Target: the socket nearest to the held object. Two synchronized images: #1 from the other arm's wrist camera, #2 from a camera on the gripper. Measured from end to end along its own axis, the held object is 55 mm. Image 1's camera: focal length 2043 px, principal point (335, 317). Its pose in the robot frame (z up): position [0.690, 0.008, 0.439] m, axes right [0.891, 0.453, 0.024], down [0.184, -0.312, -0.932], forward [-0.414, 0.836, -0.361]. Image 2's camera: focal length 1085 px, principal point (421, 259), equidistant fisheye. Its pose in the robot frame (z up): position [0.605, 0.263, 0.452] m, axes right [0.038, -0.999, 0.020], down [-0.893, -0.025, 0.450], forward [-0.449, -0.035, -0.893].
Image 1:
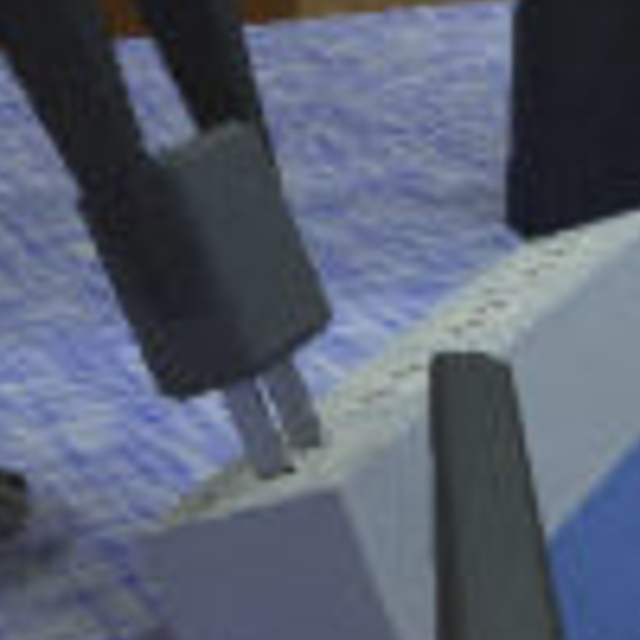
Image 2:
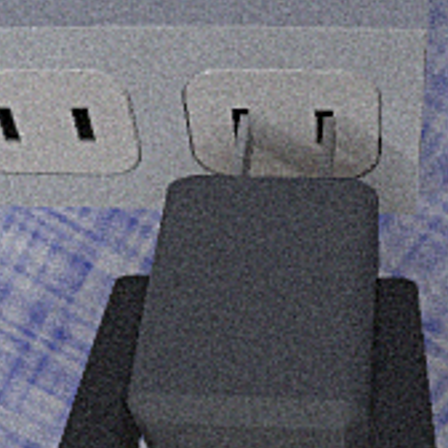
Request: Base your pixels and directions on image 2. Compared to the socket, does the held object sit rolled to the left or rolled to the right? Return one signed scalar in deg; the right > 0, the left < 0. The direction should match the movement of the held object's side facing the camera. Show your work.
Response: Across its tip, its midline runs from (242, 127) to (335, 128)
Matched to the socket, that would run from (242, 126) to (335, 129)
So it's rolled about 1° to the left
Answer: -1
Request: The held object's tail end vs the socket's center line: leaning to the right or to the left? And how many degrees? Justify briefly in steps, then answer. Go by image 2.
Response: Tip at (288, 127)
50 mm back along its center line: (254, 422)
If it were straight, that would be at (259, 415)
The difference has a component of 5.0 px to the left
At about 7.98 px/mm, that's 5.0 / 7.98 = 0.6 mm
Its tail end leans asin(0.6 / 50) = 1° that way, so its tip points to the right
Answer: Left, 1°
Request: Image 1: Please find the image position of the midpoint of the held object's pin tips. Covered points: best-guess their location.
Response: (293, 459)
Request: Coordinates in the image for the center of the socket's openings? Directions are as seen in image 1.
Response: (295, 460)
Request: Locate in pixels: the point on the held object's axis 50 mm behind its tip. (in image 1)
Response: (172, 177)
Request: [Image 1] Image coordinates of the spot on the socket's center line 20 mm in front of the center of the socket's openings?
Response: (250, 348)
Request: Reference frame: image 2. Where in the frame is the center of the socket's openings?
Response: (283, 127)
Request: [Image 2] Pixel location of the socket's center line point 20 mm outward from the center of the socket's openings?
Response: (271, 227)
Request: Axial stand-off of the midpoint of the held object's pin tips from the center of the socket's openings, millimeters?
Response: 0.4 mm
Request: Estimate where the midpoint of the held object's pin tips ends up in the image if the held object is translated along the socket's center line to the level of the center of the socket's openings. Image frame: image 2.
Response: (289, 125)
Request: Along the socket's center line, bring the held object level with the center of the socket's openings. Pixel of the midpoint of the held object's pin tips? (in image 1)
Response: (294, 461)
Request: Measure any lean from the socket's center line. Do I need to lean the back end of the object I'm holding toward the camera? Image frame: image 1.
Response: Yes.
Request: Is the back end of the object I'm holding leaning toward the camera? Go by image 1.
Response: No.
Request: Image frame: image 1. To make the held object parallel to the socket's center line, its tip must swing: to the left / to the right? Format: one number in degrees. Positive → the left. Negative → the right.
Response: 1
